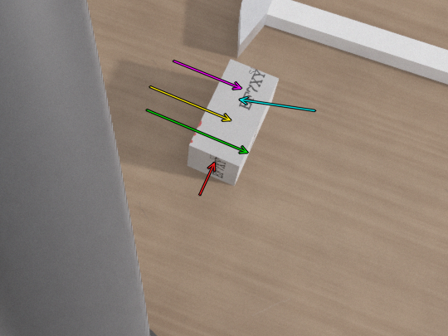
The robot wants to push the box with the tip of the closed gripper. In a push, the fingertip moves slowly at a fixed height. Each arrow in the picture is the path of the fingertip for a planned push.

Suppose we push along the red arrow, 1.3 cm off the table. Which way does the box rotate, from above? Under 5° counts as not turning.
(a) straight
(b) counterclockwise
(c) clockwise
a

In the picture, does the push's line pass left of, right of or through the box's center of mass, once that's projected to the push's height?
Through it

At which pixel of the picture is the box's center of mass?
(232, 122)

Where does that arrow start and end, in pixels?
From (199, 194) to (214, 163)
